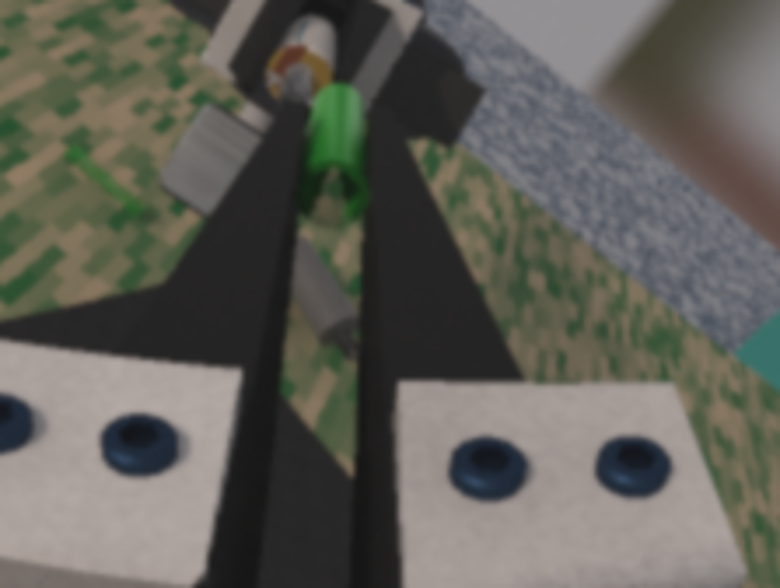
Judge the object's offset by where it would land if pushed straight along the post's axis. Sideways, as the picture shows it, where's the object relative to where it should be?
Too far right

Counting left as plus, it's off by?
-8.4 mm

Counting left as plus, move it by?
8.4 mm
